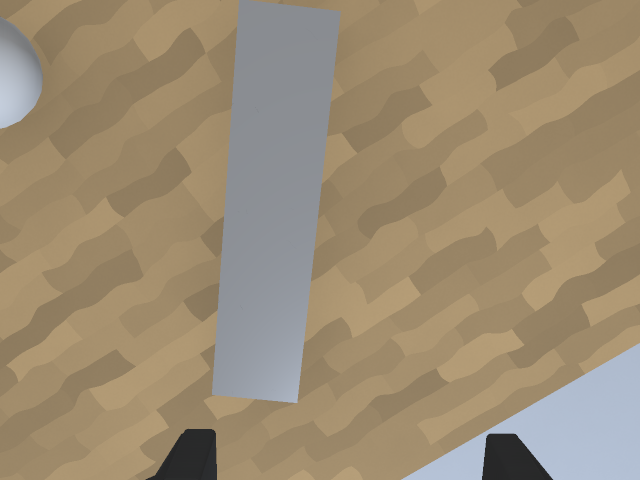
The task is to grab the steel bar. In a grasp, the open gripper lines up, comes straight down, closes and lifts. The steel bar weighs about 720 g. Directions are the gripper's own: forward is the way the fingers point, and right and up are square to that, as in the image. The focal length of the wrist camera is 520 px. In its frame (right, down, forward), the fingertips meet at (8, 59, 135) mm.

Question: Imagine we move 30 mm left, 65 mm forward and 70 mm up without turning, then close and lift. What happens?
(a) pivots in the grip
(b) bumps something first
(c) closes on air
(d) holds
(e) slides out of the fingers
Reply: d

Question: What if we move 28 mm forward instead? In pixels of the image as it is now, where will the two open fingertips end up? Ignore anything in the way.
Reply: (234, 404) and (454, 408)

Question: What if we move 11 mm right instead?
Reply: (257, 464) and (522, 468)

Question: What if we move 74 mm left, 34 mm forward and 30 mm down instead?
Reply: (17, 472) and (223, 475)

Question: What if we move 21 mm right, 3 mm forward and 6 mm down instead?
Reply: (298, 475) and (554, 479)

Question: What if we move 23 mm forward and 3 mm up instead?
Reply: (231, 407) and (460, 410)

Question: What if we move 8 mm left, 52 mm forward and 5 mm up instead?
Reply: (223, 355) and (417, 358)
